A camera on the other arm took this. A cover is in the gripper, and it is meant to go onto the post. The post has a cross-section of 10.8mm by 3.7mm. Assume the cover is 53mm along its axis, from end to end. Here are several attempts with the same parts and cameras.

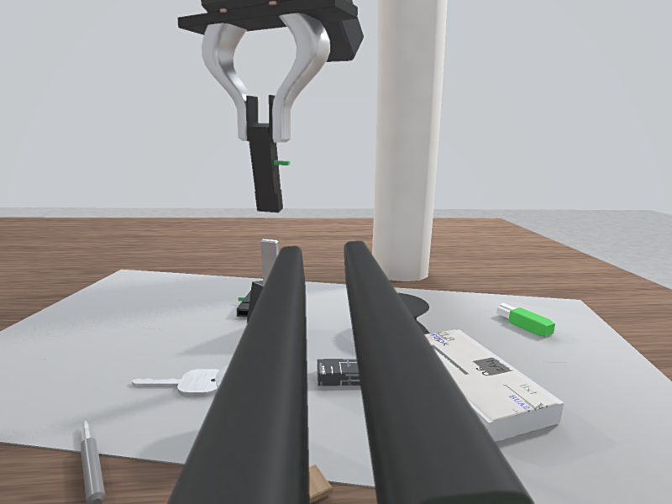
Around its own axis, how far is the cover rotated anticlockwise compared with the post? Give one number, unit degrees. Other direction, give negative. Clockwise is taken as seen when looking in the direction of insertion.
0
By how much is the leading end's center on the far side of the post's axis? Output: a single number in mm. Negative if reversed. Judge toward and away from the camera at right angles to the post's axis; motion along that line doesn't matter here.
4.0
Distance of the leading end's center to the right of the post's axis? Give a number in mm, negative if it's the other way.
1.7
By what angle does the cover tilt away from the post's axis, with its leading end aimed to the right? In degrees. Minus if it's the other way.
3
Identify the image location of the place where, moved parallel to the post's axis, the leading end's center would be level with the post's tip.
(271, 238)
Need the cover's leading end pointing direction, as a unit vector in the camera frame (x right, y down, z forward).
[0.03, 0.88, 0.47]
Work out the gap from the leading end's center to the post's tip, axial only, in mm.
19.1

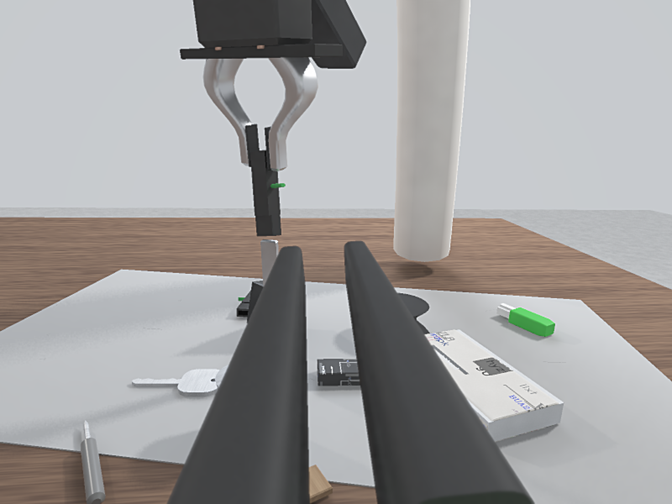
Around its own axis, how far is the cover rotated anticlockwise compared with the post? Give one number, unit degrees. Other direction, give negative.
-22
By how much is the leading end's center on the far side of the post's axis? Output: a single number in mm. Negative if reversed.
-0.1
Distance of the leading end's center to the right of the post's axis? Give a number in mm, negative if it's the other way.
0.1
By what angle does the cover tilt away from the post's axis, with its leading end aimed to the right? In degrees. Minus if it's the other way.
1
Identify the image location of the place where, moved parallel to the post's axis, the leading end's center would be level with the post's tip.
(269, 240)
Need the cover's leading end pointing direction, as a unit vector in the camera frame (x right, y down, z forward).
[0.05, 0.99, 0.10]
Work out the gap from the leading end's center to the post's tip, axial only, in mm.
3.0

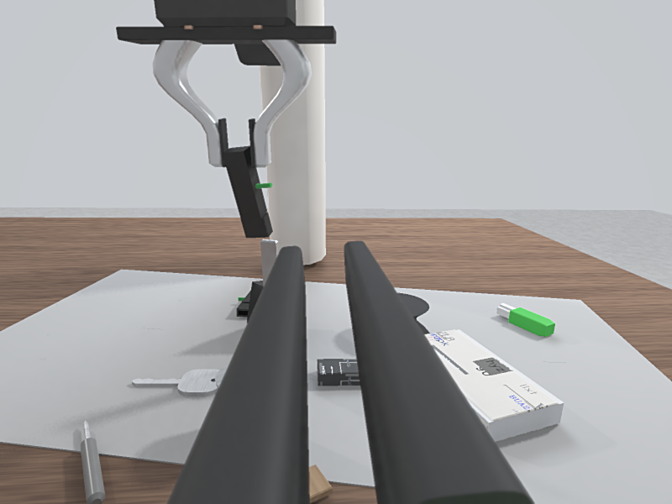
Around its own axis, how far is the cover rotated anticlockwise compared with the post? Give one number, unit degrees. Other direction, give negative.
1
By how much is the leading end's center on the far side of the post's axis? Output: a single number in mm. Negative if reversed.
-12.4
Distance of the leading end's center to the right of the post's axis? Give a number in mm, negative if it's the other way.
-5.8
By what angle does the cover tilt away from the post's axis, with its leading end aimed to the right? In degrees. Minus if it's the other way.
10
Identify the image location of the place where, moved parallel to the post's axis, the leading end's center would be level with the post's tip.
(260, 247)
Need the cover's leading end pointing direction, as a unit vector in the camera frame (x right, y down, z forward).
[0.16, 0.87, 0.47]
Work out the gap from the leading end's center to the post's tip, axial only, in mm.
8.0

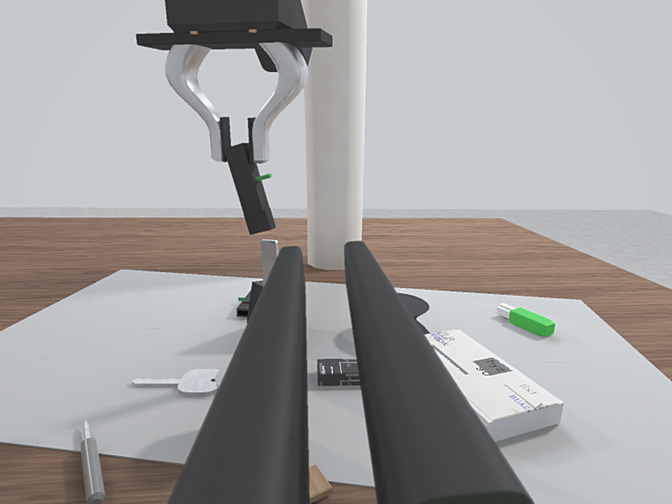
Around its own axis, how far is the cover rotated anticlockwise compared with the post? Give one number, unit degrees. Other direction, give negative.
0
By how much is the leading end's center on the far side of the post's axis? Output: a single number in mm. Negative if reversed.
-9.6
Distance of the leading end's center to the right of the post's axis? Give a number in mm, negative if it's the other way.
-3.5
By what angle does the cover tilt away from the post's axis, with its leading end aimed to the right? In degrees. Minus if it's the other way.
13
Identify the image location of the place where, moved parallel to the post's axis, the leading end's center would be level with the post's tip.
(263, 245)
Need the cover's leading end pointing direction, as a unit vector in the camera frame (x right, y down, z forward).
[0.26, 0.95, 0.17]
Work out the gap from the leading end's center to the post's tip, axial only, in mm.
9.3

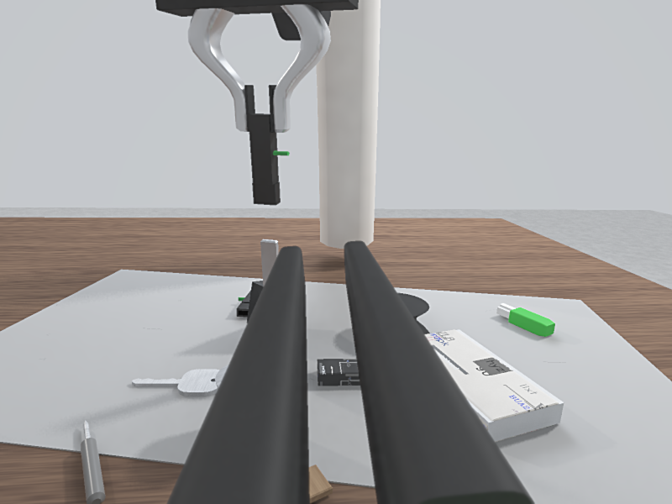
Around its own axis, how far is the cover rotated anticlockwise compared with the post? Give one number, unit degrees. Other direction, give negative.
0
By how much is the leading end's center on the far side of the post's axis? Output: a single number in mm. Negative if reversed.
0.0
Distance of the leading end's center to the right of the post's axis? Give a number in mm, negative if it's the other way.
0.0
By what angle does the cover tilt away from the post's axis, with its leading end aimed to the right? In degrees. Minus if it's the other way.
0
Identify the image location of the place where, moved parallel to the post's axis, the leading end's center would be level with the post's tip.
(269, 240)
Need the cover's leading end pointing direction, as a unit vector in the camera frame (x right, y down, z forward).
[0.00, 0.93, 0.36]
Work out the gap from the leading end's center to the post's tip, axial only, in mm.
24.5

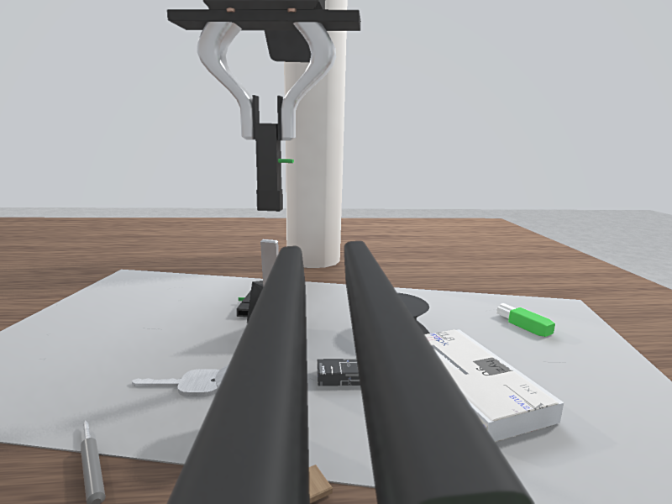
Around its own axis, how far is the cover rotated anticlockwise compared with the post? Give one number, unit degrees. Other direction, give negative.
6
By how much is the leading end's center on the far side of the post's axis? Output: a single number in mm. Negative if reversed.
4.4
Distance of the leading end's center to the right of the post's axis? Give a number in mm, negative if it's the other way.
1.7
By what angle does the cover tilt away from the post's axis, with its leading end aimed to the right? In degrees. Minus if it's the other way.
-2
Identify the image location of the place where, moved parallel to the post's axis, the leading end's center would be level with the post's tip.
(271, 237)
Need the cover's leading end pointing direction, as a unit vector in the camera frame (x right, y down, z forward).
[-0.02, 0.96, 0.28]
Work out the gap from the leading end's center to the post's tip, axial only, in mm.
18.9

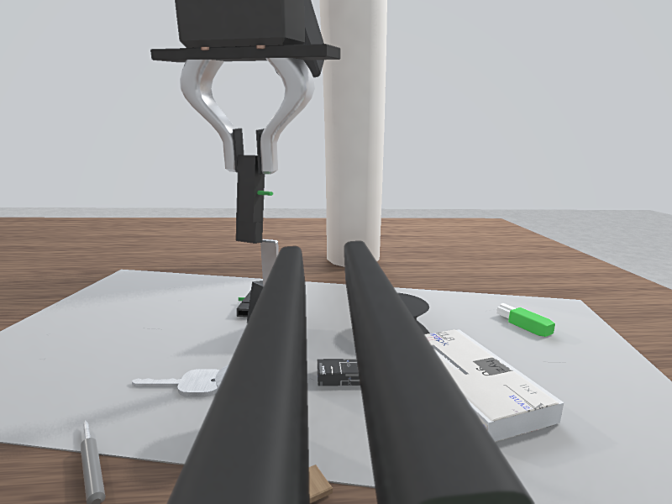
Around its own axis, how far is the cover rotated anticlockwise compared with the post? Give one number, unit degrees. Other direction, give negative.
-11
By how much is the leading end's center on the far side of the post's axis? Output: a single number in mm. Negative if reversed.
-4.3
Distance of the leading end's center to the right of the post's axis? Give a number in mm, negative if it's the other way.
-12.8
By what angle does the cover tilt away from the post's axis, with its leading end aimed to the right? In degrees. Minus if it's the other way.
-6
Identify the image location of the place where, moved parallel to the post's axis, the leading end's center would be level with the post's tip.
(249, 243)
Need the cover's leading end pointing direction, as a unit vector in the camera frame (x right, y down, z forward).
[-0.06, 0.99, 0.15]
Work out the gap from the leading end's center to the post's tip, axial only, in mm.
1.2

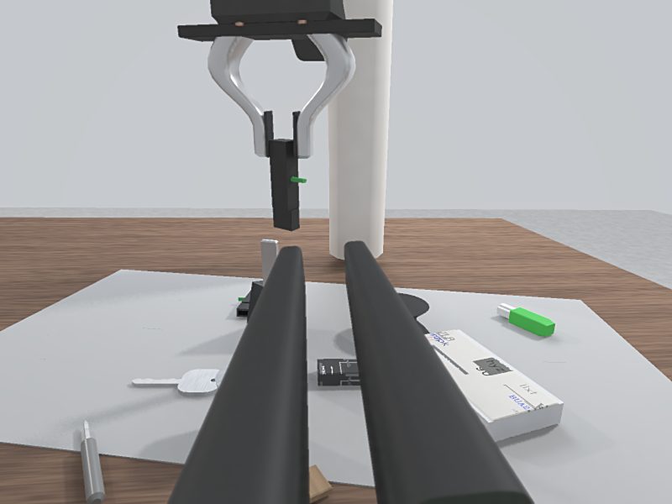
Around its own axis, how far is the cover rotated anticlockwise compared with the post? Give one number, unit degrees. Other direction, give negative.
-21
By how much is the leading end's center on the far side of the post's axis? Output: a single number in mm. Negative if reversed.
-8.4
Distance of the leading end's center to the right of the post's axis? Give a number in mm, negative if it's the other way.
11.4
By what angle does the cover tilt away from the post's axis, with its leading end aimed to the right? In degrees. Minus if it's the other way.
0
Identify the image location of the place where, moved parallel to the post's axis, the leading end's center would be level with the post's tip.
(287, 243)
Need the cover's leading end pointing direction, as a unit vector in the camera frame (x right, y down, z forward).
[0.00, 0.93, 0.36]
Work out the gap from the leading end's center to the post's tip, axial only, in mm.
10.6
